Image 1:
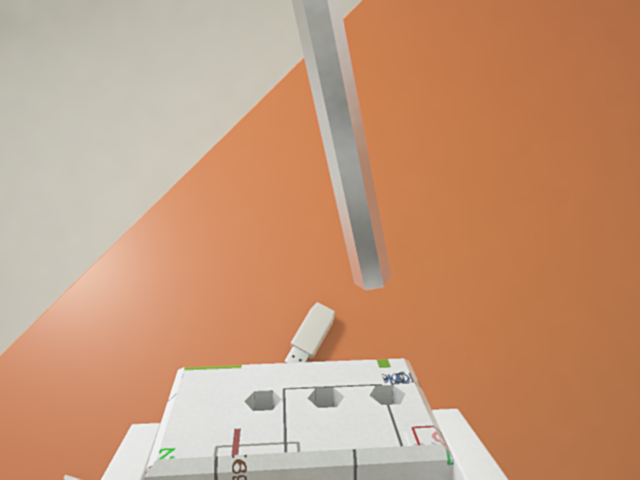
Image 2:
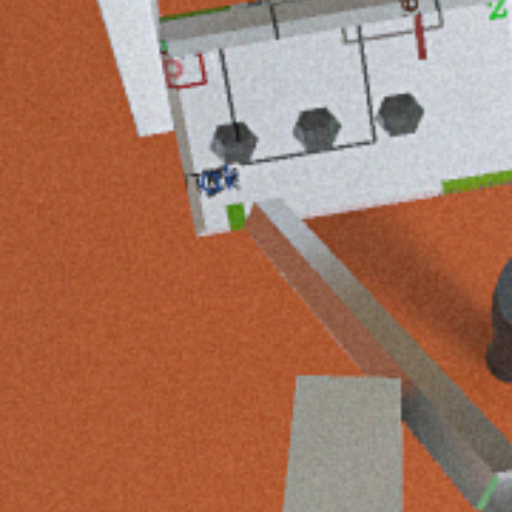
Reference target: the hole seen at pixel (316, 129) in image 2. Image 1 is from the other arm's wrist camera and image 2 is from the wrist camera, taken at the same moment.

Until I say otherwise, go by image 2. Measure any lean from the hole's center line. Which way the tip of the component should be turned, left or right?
It should be turned to the right.

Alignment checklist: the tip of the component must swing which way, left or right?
right

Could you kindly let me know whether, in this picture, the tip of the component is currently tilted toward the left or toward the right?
The tip is tilted toward the left.

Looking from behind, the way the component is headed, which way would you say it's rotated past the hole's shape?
Clockwise.

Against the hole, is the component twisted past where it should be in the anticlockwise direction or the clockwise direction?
clockwise

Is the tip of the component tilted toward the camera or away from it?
away

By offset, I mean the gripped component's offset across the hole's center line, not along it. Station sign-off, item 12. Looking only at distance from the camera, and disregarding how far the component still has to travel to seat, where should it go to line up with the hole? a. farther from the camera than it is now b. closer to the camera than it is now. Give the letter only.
b

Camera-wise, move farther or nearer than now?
Nearer

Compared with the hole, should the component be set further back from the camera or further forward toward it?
Further forward

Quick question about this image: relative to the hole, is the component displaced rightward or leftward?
It's displaced leftward.

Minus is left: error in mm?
-10 mm

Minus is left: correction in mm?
10 mm
